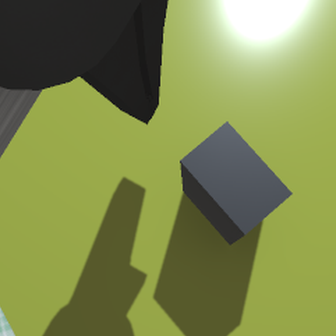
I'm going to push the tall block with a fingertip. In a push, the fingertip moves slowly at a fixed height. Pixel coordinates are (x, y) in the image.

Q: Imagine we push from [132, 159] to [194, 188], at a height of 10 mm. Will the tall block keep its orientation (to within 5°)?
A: Yes
